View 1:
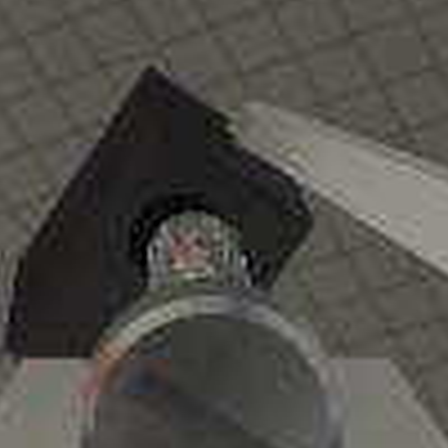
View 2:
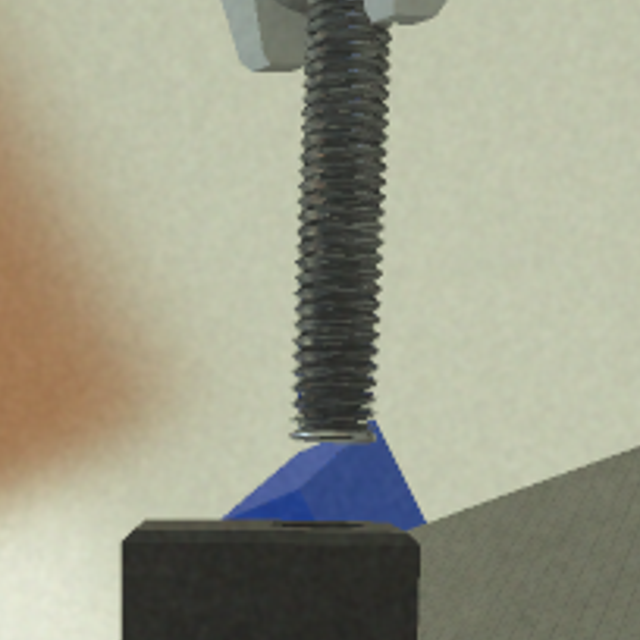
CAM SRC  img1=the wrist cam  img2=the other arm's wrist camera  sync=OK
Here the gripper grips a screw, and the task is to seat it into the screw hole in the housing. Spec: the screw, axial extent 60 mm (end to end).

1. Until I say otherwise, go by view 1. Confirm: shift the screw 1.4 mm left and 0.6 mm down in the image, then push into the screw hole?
No. Swing the screw's back end 2° down in the image, pivoting on its tip. Then make that move, and slide it straight in.
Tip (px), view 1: (195, 257)
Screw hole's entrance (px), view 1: (178, 241)
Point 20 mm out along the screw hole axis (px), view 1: (187, 289)
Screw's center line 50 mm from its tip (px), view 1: (207, 388)
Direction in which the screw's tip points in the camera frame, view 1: [-0.08, -0.23, 0.97]
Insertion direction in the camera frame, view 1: [-0.11, -0.27, 0.96]
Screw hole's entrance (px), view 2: (318, 524)
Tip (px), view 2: (332, 440)
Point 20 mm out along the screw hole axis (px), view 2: (322, 346)
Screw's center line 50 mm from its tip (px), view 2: (349, 17)
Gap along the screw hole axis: 9.4 mm
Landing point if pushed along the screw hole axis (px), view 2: (330, 525)
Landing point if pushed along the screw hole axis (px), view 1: (190, 236)
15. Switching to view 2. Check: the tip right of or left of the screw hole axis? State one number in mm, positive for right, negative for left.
+1.3
